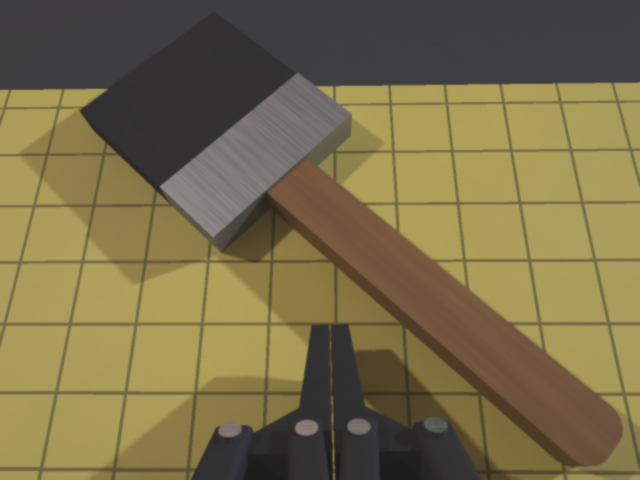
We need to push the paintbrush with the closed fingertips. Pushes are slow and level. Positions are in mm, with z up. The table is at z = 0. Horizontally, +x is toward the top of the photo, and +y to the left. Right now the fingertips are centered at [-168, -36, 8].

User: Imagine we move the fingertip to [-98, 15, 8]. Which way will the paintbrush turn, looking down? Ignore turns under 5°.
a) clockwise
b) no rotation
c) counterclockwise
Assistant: a
